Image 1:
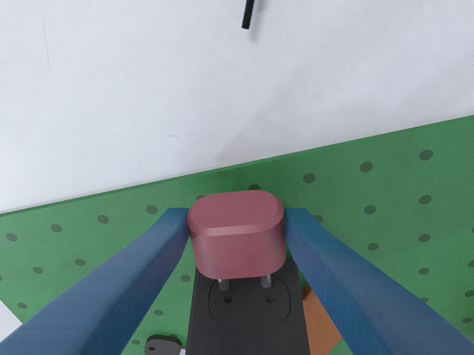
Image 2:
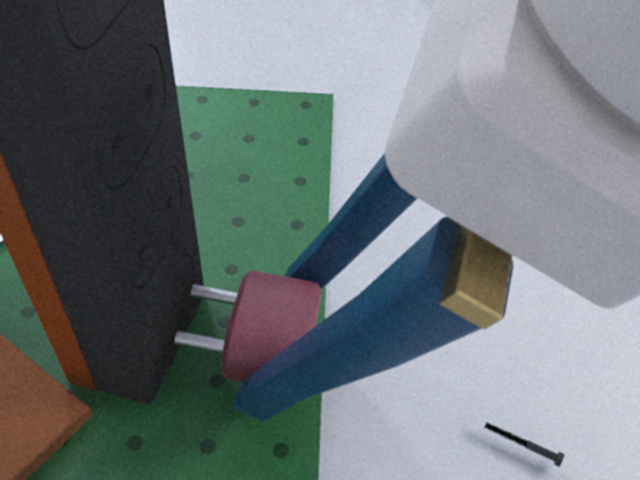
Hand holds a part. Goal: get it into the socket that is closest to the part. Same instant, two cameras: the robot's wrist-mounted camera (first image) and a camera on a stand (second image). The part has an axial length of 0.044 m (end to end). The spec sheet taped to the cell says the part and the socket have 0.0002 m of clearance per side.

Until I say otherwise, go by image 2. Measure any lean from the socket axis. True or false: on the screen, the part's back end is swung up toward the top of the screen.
True
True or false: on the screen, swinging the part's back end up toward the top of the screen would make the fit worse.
True
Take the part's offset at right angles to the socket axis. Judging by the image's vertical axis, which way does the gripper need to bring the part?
Up
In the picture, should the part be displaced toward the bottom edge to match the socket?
No
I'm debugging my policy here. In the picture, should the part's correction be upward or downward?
Upward
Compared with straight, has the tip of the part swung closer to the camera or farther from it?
closer
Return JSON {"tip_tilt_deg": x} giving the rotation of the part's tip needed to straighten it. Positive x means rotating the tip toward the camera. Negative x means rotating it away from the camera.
{"tip_tilt_deg": -5}
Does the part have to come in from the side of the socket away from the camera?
Yes
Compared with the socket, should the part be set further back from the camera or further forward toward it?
Further forward
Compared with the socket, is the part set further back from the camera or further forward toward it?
Further back
